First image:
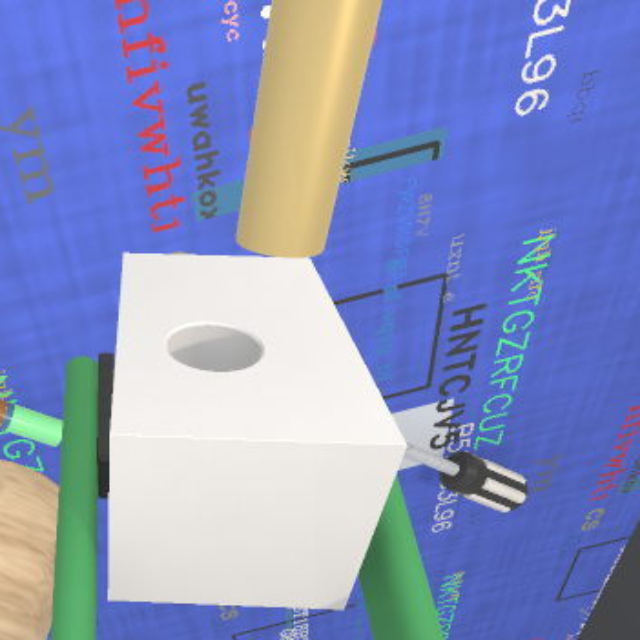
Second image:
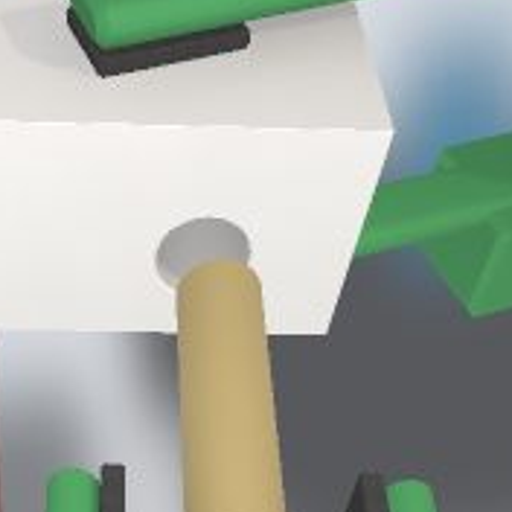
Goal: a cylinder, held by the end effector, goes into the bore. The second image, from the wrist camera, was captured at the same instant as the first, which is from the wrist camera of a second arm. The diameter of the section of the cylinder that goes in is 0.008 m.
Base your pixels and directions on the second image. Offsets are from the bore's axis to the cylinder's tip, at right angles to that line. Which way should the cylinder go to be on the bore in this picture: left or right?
left
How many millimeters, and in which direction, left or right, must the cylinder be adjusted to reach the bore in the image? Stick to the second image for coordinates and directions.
1 mm, left
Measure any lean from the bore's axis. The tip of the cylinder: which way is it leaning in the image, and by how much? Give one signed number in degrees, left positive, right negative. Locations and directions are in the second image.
-2.5°
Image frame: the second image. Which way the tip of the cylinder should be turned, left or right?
It should be turned to the left.
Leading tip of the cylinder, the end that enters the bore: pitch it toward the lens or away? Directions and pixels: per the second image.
Toward the lens
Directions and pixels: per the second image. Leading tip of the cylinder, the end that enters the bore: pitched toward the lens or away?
Away
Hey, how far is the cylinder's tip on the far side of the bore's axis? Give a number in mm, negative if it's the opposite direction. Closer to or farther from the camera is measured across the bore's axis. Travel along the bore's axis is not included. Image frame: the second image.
-5
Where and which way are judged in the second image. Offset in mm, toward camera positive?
5 mm
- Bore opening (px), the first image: (213, 345)
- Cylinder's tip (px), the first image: (279, 243)
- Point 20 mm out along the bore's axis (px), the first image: (240, 132)
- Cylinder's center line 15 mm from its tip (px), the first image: (316, 51)
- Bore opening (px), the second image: (202, 259)
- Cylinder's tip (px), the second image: (218, 294)
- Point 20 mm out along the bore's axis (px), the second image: (221, 404)
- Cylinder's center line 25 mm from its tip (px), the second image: (233, 502)
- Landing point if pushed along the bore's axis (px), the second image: (208, 219)
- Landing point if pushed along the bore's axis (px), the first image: (261, 345)
